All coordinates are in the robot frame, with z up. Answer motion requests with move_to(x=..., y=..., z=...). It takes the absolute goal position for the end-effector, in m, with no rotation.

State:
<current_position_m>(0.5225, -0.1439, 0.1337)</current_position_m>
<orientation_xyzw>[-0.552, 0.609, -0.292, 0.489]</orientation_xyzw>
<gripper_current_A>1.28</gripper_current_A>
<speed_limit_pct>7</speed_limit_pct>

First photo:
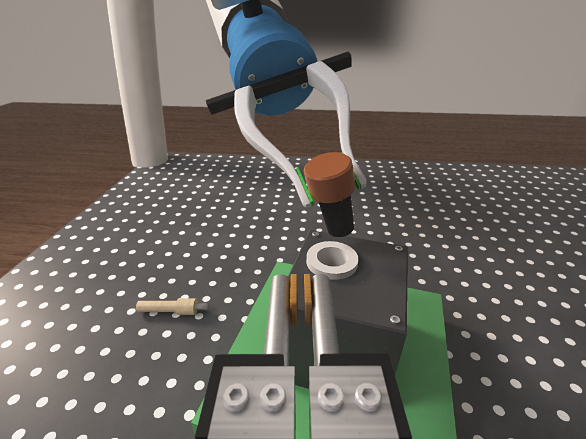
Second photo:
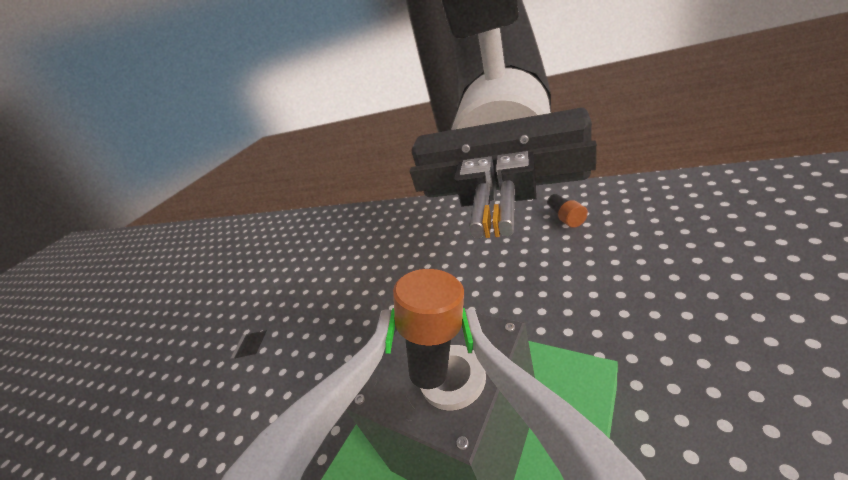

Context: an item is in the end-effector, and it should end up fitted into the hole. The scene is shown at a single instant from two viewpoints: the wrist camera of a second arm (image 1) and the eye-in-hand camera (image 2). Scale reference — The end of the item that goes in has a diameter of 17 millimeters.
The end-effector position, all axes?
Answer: (0.5225, -0.1439, 0.1337)

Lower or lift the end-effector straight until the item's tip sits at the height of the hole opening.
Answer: move_to(x=0.5225, y=-0.1439, z=0.1205)

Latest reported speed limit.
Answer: 7%
